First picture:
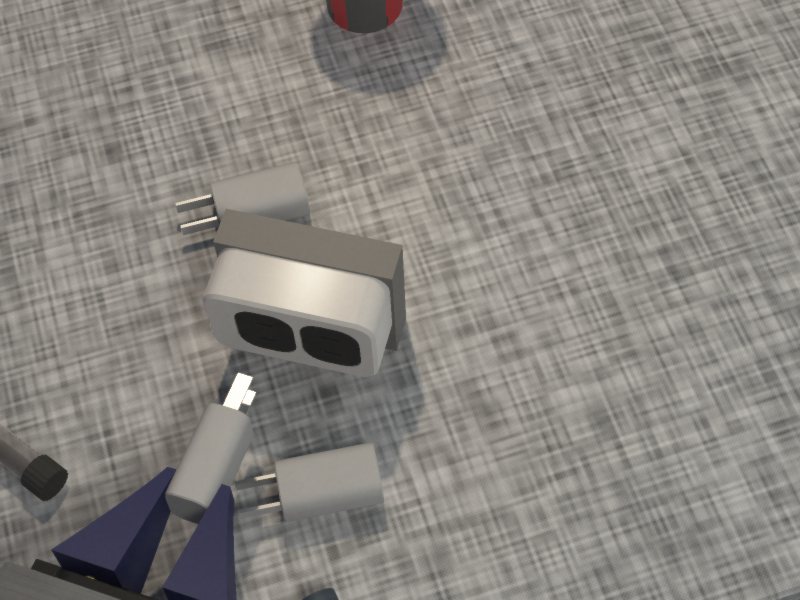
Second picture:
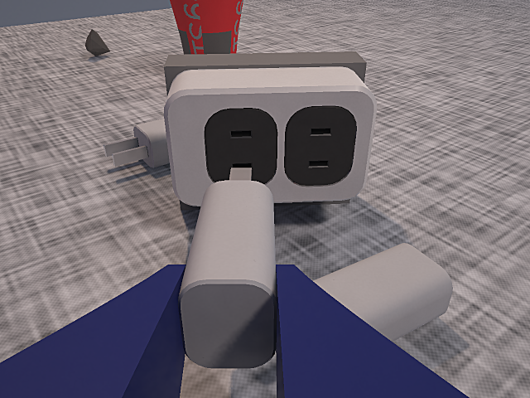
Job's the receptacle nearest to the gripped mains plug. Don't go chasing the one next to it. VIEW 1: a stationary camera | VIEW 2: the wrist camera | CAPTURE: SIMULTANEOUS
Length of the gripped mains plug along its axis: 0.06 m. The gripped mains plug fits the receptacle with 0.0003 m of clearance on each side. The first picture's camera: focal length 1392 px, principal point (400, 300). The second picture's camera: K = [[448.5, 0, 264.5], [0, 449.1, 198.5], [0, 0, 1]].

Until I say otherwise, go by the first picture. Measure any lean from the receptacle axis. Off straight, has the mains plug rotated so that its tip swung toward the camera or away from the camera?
Away from the camera
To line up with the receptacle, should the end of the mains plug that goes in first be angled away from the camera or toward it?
toward
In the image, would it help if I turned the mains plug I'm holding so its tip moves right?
No
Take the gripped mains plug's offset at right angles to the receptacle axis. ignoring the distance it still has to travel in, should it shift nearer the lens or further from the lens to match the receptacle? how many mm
nearer the lens, 1.7 mm
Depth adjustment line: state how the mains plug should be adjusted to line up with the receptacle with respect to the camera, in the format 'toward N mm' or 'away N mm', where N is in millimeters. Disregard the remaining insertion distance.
toward 1.7 mm
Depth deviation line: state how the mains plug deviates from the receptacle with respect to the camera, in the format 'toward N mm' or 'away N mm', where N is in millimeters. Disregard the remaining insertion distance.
away 1.7 mm
